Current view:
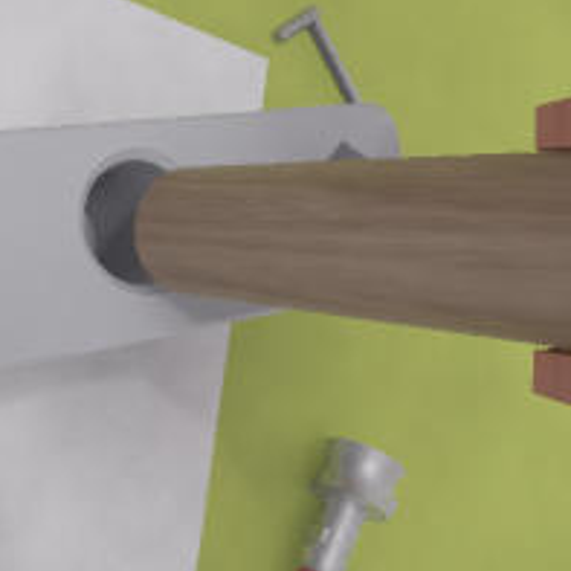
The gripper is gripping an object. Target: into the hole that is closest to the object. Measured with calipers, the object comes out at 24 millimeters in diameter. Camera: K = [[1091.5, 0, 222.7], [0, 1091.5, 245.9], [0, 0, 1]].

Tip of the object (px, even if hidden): [184, 230]
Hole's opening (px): [145, 221]
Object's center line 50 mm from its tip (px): [356, 238]
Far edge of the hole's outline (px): [197, 210]
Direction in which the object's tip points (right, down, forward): [-0.55, -0.04, 0.83]
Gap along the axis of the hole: 7.4 mm
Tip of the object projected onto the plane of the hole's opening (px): [164, 234]
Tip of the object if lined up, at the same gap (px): [165, 216]
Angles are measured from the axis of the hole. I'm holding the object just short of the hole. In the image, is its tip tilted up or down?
Up
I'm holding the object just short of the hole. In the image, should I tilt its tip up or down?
Down
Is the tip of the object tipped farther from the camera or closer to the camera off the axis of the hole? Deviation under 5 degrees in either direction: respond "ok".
ok
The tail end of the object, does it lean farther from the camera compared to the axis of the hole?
No
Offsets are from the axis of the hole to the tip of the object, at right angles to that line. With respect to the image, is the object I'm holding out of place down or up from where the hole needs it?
down
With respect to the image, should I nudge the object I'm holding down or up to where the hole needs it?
up
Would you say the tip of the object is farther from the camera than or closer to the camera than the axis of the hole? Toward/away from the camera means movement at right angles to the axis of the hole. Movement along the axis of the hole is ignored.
Farther
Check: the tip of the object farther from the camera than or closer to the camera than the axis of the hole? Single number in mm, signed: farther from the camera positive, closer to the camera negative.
+3.4
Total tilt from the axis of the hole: 8.1 degrees
